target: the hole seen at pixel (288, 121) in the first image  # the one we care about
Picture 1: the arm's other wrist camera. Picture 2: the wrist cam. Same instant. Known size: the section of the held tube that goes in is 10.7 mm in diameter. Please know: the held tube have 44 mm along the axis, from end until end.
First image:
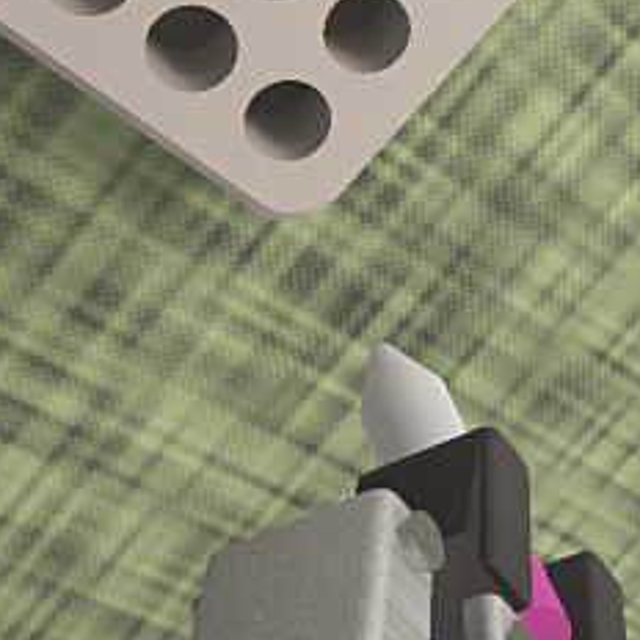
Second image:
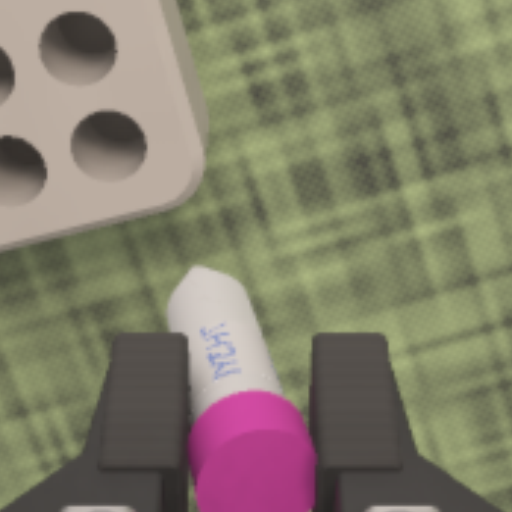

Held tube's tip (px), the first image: [380, 351]
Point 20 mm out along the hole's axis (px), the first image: [309, 176]
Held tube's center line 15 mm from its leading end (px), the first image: [417, 437]
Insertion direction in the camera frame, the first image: [-0.29, -0.39, 0.88]
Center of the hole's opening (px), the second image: [108, 146]
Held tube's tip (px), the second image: [198, 274]
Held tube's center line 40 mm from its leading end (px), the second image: [251, 457]
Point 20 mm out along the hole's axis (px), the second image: [93, 193]
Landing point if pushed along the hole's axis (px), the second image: [207, 168]
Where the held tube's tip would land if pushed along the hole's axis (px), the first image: [328, 217]

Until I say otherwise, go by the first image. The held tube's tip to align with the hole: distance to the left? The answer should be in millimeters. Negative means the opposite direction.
0.4

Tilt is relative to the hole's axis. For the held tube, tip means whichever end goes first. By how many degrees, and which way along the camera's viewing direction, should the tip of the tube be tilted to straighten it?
10° away from the camera

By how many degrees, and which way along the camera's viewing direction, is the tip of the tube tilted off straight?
10° toward the camera

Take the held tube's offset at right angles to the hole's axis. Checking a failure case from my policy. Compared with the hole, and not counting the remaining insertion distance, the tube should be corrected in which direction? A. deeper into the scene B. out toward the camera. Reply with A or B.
B

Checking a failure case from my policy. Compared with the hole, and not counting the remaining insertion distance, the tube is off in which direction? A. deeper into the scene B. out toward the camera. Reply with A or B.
A
